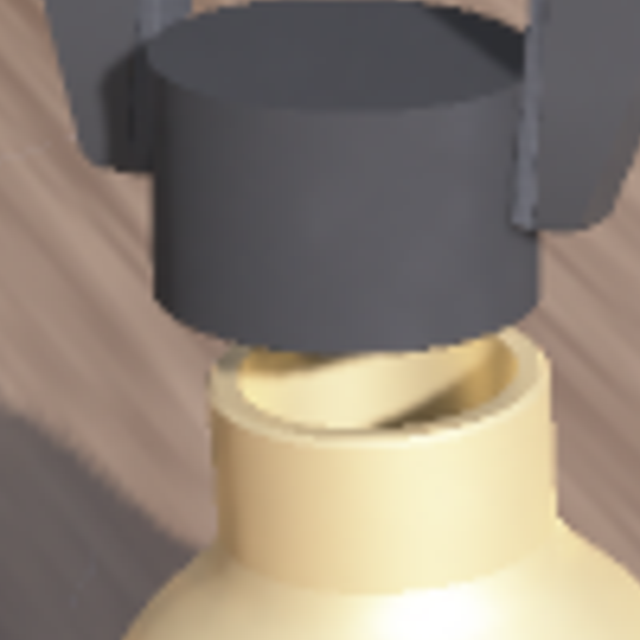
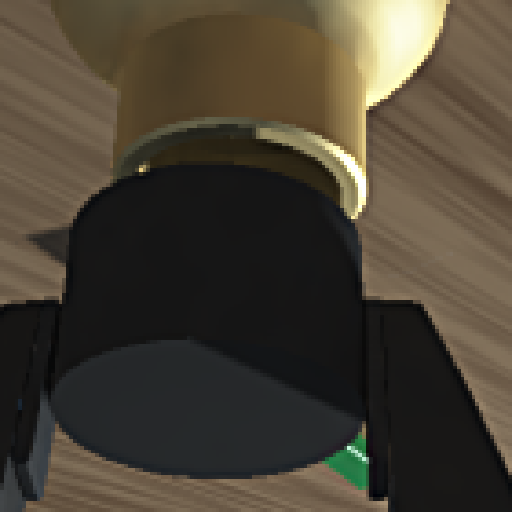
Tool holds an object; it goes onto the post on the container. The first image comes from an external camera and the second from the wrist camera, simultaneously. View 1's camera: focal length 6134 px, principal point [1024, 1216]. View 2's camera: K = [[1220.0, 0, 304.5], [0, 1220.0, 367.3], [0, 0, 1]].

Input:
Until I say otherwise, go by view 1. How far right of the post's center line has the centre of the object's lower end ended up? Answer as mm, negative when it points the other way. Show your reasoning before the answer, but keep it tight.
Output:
Leading end at [347, 291], post at [377, 370]
Gap along the axis ≈ 8.7 mm
Pushed straight on, it lands at [352, 368]
Its miss has a component of 24.8 px left
Scale that way ≈ 9.66 px/mm
Offset = 24.8 / 9.66 = 2.6 mm
=> -2.6
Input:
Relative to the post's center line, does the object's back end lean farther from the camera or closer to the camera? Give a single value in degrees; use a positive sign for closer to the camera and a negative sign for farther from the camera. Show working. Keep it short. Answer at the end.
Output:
If it were straight, the object would be seen about 67° from end-on
It's seen about 71° from end-on
Its back end leans 71 - 67 = 4° farther from the camera, so its leading end points closer to the camera
=> -4
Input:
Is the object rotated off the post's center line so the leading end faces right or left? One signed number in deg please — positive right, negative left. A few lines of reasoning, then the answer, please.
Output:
Leading end at [347, 291]
20 mm back along its center line: [345, 103]
If it were straight, that would be at [335, 108]
The difference has a component of 10.3 px right
At about 9.88 px/mm, that's 10.3 / 9.88 = 1.0 mm
Its back end leans asin(1.0 / 20) = 3° that way, so its leading end points left
=> -3
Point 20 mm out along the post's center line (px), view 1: [366, 190]
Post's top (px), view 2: [238, 196]
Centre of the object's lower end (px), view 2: [216, 251]
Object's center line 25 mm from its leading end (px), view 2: [209, 414]
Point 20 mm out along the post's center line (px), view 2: [232, 325]
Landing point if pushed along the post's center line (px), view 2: [219, 197]
